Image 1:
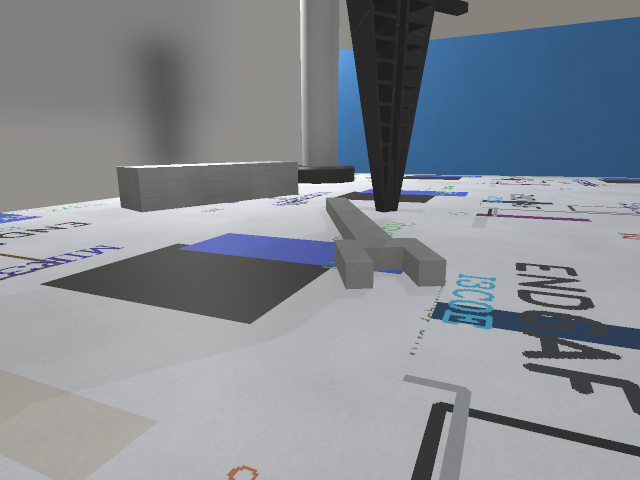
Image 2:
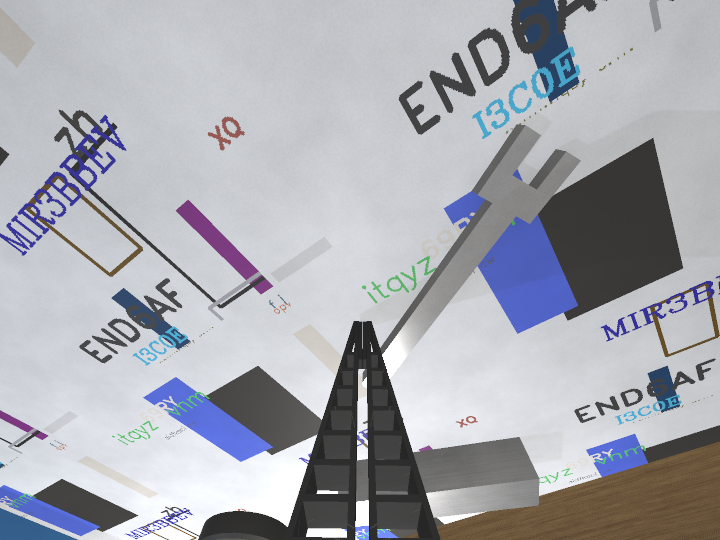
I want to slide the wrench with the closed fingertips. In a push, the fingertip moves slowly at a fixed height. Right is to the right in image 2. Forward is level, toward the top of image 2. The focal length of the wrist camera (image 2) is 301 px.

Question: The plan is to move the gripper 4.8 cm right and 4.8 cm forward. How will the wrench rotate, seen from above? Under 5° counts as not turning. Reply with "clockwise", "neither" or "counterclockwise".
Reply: neither
